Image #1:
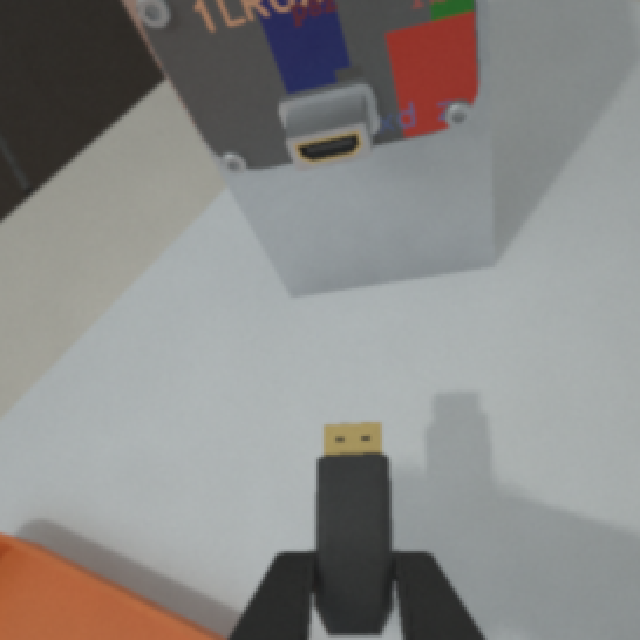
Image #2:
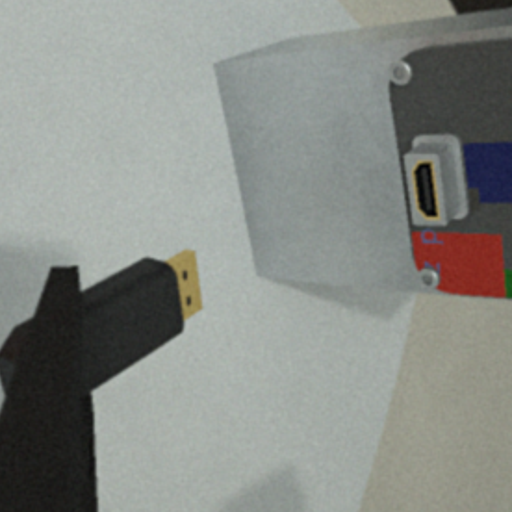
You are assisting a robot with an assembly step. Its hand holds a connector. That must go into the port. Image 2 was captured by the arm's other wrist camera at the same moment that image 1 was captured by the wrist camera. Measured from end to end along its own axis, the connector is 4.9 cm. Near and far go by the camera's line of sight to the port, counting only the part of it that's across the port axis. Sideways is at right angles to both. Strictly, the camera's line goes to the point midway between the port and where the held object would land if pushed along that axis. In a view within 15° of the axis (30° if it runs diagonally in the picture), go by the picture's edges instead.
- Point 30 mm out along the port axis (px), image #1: (328, 249)
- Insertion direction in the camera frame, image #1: [0.00, -0.93, 0.36]
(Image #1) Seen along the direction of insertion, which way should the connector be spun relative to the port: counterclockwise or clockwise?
It should be spun counterclockwise.
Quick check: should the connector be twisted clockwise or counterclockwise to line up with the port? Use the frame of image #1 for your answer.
counterclockwise
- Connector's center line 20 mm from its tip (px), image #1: (354, 504)
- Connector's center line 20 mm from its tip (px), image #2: (126, 317)
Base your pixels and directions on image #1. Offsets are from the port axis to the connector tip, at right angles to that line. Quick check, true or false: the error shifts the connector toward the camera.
False
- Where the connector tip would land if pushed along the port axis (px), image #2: (335, 186)
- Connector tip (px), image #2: (192, 277)
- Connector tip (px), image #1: (353, 426)
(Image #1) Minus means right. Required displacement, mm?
6.0 mm
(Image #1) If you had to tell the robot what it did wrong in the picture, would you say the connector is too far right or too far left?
I'd say it's too far right.
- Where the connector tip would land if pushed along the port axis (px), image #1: (352, 227)
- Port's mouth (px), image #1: (329, 148)
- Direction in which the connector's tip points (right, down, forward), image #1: [0.00, -0.93, 0.36]
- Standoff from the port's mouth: 61.2 mm
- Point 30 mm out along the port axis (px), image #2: (372, 235)
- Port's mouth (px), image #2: (425, 190)
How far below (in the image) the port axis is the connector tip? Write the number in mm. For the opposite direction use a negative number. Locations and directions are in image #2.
-15.3
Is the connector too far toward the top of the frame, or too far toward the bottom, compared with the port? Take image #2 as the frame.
Too far toward the top
